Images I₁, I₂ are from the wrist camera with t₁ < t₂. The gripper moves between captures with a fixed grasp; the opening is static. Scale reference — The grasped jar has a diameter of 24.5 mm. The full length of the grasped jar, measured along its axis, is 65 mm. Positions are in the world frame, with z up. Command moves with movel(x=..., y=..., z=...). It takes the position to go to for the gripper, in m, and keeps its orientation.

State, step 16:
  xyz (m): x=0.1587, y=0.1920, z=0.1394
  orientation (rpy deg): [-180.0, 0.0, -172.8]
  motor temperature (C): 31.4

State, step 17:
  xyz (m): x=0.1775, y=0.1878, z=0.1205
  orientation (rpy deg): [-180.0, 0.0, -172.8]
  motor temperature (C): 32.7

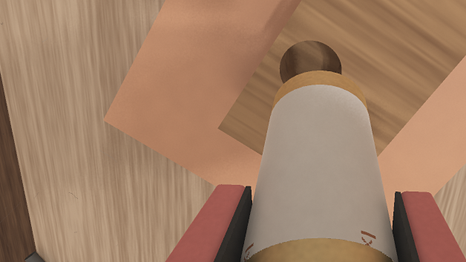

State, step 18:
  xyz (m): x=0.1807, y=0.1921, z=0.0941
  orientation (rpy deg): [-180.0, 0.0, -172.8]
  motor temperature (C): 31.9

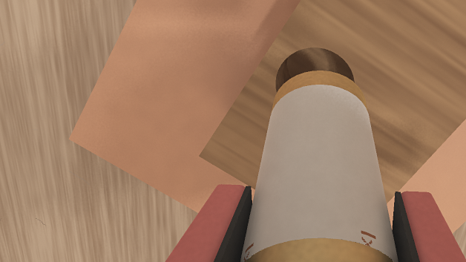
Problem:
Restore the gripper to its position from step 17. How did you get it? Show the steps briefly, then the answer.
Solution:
Now at x=0.1807, y=0.1921, z=0.0941
Move by x=-0.0032, y=-0.0043, z=0.0264
x: 0.1807 - 0.0032 = 0.1775
y: 0.1921 - 0.0043 = 0.1878
z: 0.0941 + 0.0264 = 0.1205
Answer: movel(x=0.1775, y=0.1878, z=0.1205)
